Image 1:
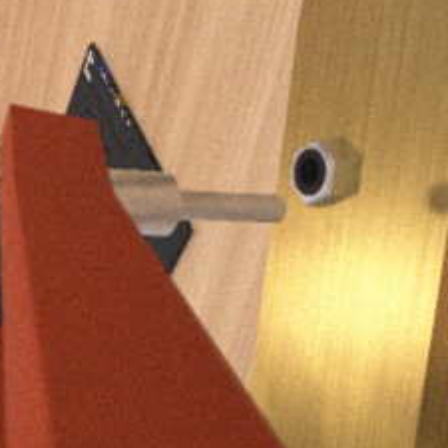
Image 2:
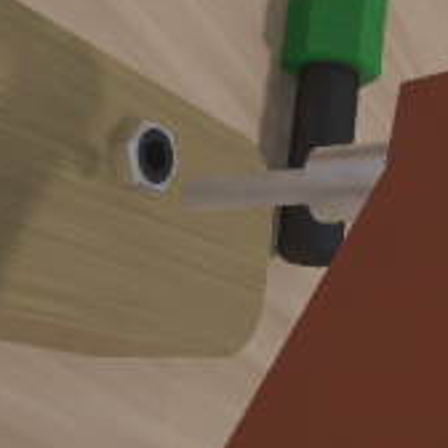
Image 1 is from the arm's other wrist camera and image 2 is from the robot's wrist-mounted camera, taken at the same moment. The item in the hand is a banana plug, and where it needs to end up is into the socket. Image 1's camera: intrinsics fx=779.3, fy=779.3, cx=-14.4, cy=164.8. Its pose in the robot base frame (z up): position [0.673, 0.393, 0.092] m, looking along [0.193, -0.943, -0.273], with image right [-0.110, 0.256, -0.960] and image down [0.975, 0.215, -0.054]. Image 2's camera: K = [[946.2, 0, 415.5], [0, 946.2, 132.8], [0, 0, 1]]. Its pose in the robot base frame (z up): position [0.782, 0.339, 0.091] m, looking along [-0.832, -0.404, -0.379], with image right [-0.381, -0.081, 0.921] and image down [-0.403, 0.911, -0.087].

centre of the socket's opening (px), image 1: [309, 172]
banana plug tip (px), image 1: [280, 209]
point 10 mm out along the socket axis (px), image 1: [252, 168]
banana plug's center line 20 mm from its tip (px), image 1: [151, 203]
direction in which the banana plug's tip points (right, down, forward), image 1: [0.96, 0.05, 0.27]
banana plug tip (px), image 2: [189, 194]
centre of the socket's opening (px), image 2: [155, 156]
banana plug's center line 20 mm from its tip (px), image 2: [338, 183]
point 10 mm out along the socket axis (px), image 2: [220, 149]
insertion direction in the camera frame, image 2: [-0.92, 0.09, 0.38]
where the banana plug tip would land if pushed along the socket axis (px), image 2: [123, 199]
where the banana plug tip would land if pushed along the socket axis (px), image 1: [338, 211]

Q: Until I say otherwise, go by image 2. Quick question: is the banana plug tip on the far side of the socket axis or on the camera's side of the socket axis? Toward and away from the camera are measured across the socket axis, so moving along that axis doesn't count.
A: camera's side

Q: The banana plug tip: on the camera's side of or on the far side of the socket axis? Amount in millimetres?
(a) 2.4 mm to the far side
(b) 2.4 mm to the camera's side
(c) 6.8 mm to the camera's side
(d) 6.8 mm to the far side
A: c

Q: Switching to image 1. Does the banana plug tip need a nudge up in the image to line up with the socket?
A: yes
